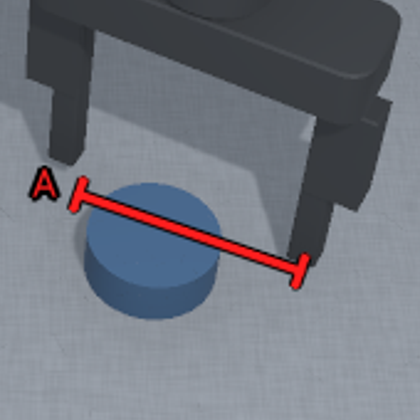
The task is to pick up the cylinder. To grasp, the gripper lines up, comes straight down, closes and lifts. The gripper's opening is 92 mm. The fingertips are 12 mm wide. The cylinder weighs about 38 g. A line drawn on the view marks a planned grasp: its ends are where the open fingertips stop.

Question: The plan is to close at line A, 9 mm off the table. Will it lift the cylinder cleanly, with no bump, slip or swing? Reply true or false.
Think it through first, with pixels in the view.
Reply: Open fingertips: [78, 194] and [300, 271]
Way in: clear.
The fingers overlap it by 11 mm from their tips.
They meet a corner or a slope.
That's too steep for friction to hold.
Answer: false
